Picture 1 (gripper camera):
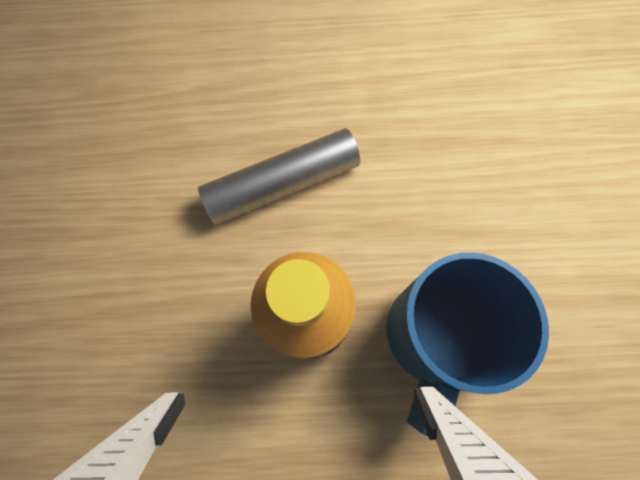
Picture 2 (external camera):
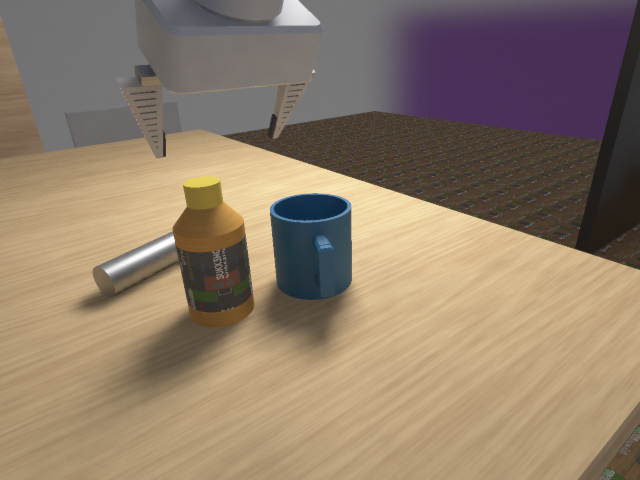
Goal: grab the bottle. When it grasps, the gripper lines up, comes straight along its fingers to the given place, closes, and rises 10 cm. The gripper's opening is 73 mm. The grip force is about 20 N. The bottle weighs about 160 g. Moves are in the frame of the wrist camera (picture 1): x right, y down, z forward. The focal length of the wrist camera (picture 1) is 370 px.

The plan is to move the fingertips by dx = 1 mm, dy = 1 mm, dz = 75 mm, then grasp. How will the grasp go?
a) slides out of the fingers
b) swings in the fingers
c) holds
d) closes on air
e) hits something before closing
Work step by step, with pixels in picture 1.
Open fingertips: [239, 338] and [379, 334]
Their height above the table: 78 mm
Way in: clear.
The fingers overlap it by 11 mm from their tips.
They meet a corner or a slope.
That's too steep for friction to hold.
Answer: a

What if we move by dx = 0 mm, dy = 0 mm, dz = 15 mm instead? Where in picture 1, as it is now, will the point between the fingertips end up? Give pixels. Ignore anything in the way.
[301, 379]

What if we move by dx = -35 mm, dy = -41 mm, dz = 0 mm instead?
[189, 267]

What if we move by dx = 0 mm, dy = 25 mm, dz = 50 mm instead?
[305, 405]

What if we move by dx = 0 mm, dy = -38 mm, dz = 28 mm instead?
[303, 270]

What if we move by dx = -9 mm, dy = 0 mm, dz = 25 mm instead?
[278, 368]

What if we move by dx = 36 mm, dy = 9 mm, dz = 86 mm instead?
[372, 346]

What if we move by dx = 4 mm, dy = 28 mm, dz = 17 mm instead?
[312, 454]

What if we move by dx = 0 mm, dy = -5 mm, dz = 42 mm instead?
[304, 344]
